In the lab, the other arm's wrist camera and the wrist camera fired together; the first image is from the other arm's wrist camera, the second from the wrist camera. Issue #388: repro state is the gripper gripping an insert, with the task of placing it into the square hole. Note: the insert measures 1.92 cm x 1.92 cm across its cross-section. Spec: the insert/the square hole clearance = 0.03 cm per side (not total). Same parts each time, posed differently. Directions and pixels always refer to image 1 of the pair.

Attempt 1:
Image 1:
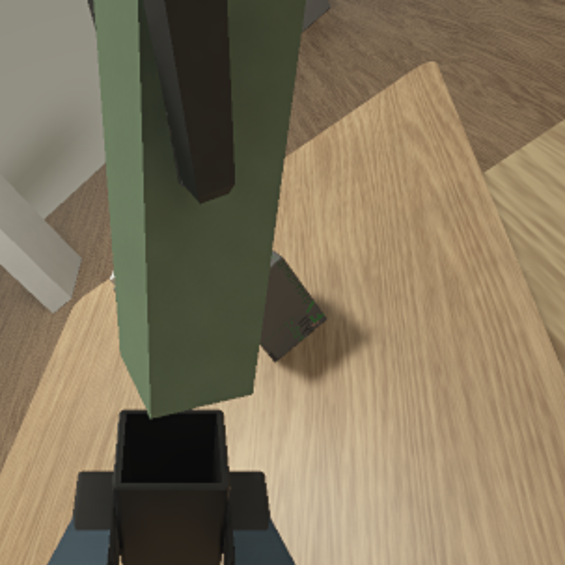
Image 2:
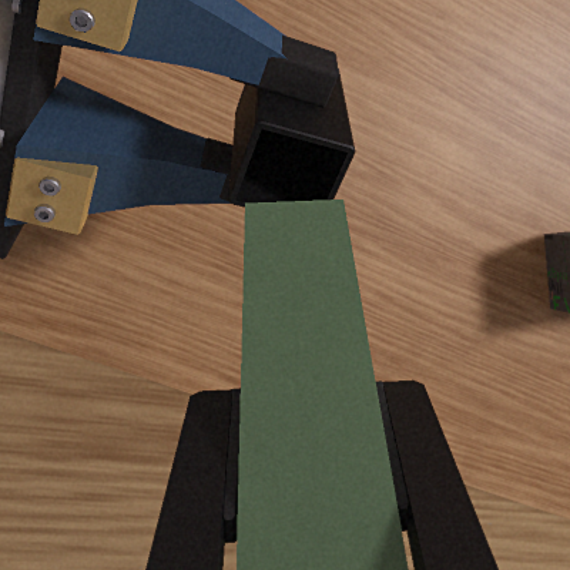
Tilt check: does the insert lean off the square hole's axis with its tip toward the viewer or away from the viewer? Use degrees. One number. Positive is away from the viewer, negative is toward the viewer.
-1

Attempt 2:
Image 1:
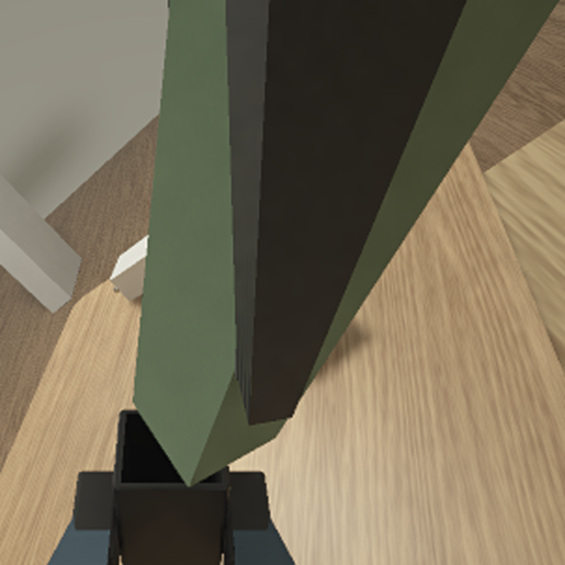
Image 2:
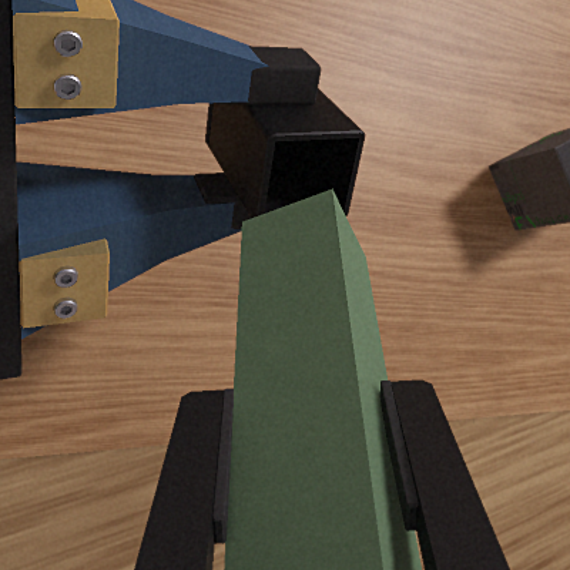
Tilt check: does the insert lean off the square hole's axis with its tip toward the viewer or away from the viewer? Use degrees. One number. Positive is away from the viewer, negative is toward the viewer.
+19

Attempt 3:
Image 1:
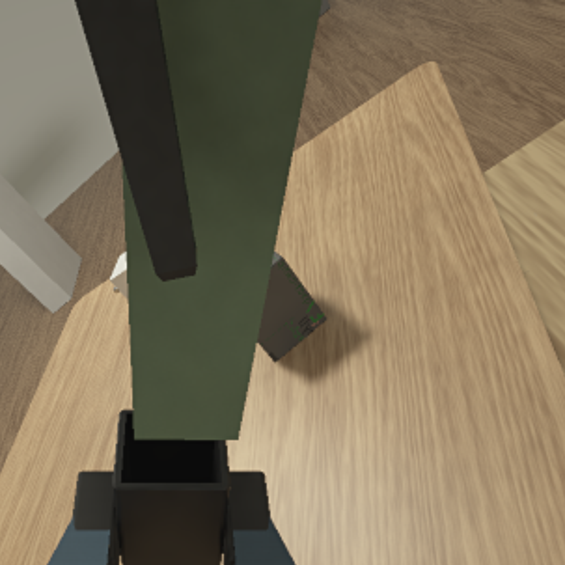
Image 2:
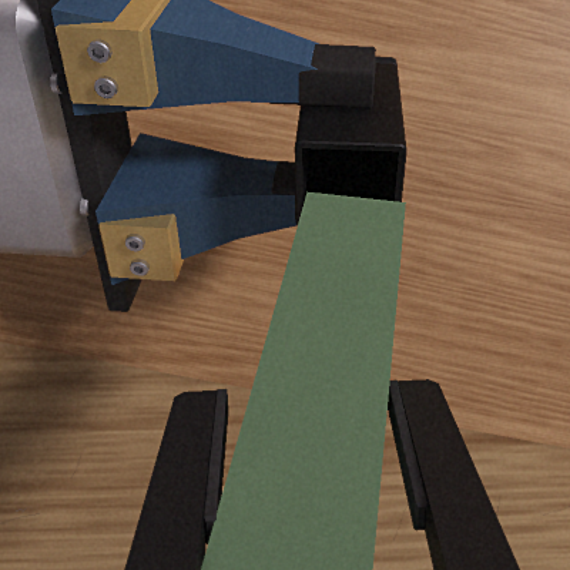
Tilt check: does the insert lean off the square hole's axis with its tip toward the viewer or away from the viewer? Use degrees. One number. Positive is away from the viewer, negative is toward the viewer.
+7

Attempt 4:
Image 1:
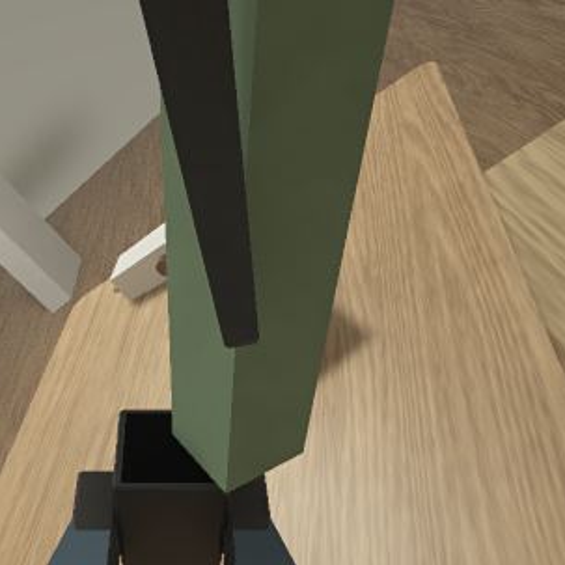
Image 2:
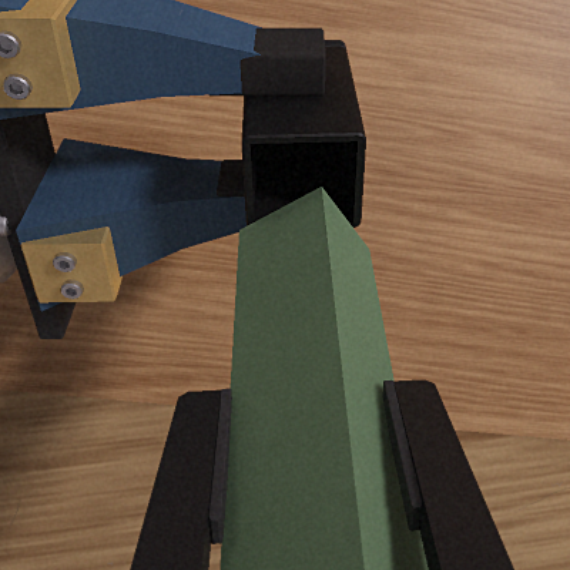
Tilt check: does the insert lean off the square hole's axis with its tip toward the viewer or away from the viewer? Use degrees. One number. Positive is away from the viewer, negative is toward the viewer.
0

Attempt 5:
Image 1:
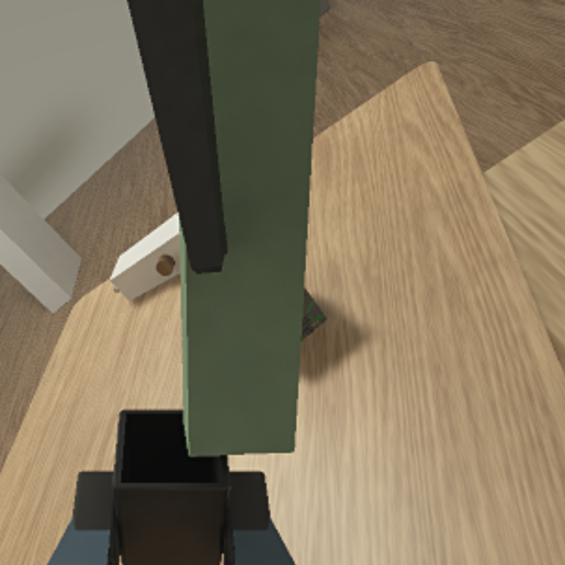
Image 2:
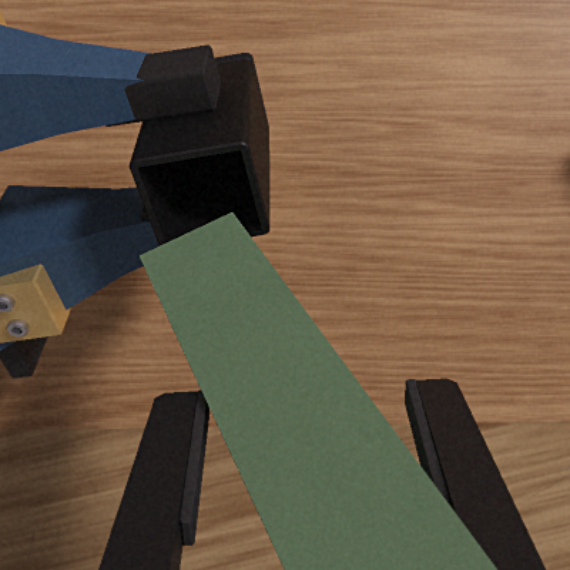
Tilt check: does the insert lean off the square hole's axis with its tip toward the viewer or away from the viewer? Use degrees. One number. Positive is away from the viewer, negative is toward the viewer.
-24

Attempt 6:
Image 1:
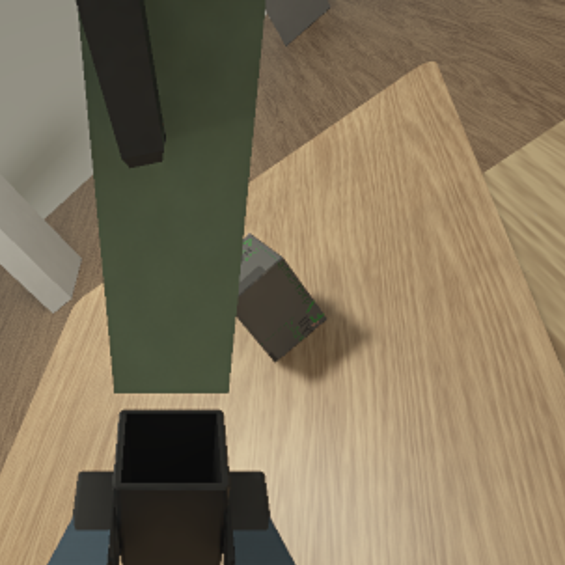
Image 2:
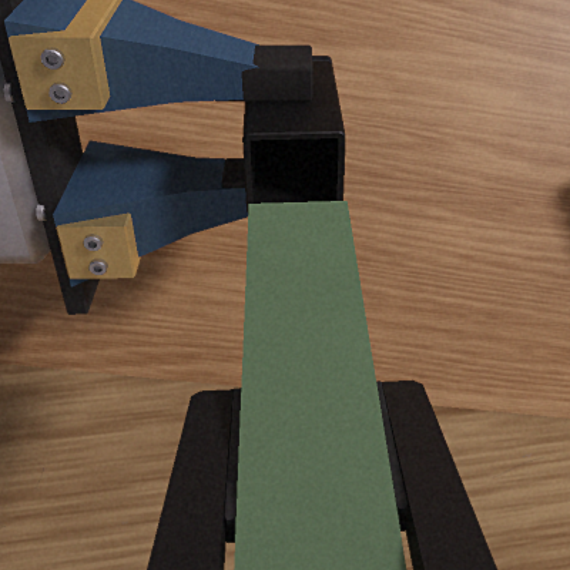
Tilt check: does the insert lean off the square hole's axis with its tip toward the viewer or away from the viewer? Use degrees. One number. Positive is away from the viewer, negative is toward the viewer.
0
